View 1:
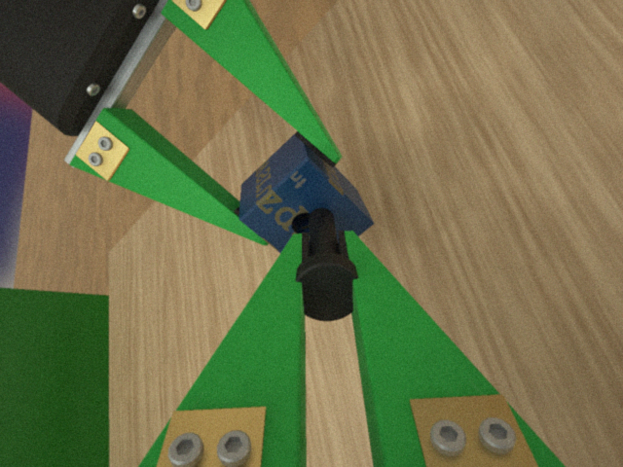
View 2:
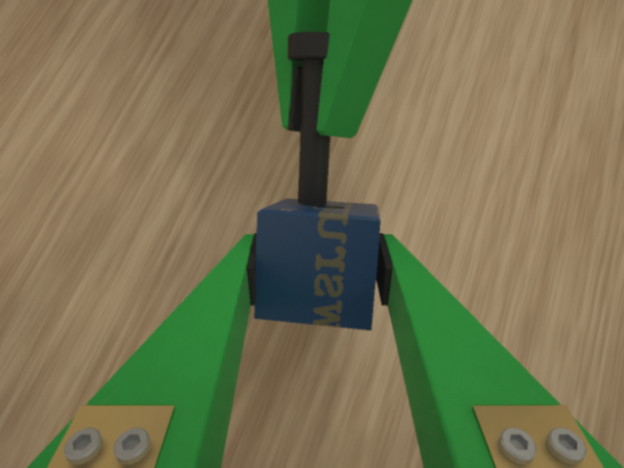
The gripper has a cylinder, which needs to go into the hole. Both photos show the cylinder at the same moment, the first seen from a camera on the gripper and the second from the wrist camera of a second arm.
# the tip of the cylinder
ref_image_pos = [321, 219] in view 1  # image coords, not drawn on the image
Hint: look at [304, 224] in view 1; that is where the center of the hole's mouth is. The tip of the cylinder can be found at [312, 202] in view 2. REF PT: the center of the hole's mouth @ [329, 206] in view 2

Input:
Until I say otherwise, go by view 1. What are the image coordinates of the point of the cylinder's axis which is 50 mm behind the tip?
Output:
[327, 293]
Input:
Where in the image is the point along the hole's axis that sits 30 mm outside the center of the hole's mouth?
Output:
[314, 269]
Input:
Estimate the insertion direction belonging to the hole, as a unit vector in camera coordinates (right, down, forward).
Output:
[-0.12, -0.52, 0.85]
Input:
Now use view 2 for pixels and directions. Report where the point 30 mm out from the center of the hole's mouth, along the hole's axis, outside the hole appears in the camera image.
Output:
[335, 111]
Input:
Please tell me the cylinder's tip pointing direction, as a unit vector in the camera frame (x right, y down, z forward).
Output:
[-0.05, 0.95, 0.32]
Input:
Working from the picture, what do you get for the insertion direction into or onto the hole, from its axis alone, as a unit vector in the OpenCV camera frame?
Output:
[-0.05, 0.98, 0.18]
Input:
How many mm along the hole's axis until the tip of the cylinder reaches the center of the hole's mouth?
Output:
1 mm
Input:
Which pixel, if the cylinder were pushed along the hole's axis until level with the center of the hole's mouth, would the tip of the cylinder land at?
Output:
[312, 204]
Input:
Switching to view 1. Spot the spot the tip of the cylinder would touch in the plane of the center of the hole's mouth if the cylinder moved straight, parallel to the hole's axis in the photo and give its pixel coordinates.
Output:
[321, 218]
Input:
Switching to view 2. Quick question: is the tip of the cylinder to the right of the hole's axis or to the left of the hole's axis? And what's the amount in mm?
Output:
Left, 6 mm
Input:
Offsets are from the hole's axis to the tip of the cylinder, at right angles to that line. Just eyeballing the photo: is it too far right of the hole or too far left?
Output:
It's too far left.
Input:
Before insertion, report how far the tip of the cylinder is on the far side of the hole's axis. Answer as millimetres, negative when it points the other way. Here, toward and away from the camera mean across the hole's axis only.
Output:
3
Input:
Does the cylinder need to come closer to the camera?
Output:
Yes.
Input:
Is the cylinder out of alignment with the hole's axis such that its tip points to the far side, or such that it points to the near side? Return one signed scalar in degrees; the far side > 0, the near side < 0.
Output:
8
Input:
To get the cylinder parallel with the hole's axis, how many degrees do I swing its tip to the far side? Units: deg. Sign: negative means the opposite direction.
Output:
-8
